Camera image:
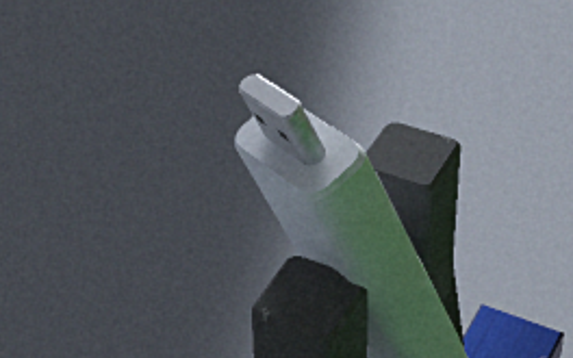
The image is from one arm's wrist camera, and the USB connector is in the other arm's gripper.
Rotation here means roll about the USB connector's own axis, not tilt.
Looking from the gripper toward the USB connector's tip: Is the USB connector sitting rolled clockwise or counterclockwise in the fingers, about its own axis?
Counterclockwise
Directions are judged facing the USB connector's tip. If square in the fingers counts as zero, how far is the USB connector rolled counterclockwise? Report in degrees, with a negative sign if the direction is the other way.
-27
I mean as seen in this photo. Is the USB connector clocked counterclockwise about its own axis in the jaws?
No
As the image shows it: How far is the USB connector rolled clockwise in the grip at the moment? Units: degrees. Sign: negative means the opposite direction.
27
